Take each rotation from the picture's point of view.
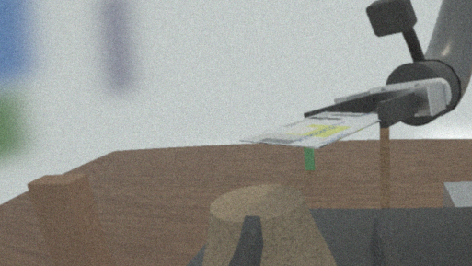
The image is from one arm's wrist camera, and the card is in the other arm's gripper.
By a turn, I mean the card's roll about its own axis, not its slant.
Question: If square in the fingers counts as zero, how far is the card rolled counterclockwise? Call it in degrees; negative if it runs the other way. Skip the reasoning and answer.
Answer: -8
